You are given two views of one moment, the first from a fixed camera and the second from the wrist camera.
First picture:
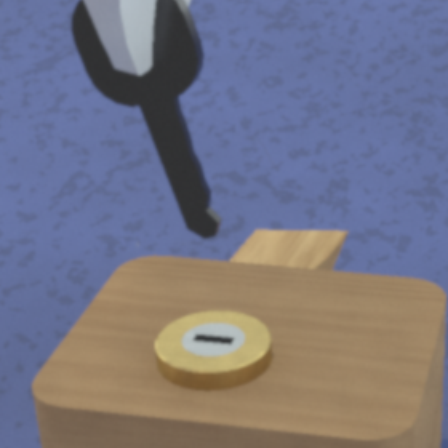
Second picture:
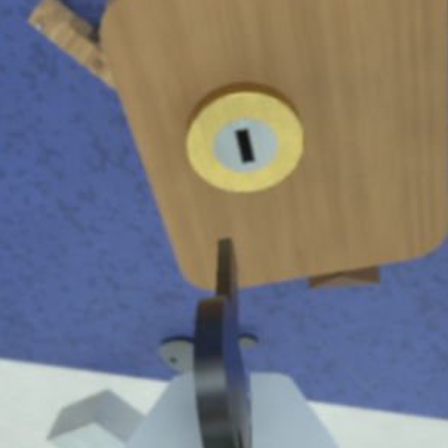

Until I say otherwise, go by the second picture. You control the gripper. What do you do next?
Tilt the grasped key's tail end 17° further from the camera, pivoting on its tip. Shift the grasped key 4.9 mm to the right and 3.8 mm nearer to the camera. Then push it straight in.
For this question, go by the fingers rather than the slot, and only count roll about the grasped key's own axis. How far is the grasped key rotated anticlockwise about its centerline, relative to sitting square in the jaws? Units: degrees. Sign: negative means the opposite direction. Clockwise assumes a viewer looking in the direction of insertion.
10
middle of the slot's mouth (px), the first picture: (213, 339)
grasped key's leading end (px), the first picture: (211, 235)
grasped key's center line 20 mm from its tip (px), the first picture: (179, 151)
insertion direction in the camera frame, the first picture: [-0.01, 0.87, 0.49]
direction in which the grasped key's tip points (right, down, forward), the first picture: [0.28, 0.87, 0.40]
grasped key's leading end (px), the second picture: (228, 252)
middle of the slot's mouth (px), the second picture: (245, 146)
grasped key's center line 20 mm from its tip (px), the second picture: (228, 306)
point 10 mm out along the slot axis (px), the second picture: (247, 172)
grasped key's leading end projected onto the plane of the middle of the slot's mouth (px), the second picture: (224, 161)
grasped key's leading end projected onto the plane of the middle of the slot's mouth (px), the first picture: (219, 352)
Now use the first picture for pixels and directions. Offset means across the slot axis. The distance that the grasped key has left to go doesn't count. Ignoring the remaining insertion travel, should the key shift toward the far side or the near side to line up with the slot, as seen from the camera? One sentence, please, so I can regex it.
It should shift toward the far side.
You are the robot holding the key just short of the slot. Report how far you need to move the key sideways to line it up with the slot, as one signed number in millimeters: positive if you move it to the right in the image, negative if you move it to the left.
-1.2 mm
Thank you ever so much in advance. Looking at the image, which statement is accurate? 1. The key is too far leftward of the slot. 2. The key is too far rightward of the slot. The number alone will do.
2
